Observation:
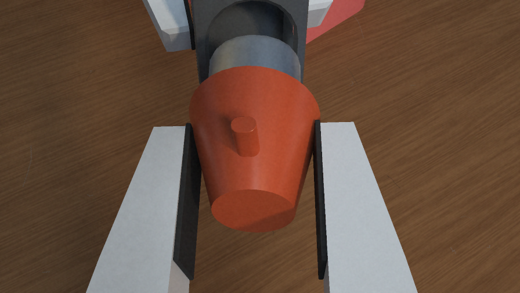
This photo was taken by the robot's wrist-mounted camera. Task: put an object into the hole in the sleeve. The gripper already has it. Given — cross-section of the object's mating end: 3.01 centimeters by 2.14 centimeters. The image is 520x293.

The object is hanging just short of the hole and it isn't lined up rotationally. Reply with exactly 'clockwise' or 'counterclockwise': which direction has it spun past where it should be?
counterclockwise
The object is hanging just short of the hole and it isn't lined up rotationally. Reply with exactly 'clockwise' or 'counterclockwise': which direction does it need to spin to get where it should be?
clockwise
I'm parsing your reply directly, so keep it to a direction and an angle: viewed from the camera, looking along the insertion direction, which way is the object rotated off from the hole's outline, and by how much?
counterclockwise 5°
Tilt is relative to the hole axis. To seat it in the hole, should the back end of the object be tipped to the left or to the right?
right
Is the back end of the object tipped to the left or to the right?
left
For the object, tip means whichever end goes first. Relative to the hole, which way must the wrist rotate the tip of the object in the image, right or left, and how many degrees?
Left, 13 degrees
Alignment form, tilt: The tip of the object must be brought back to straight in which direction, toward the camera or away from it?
The tip must be brought back 18° away from the camera.
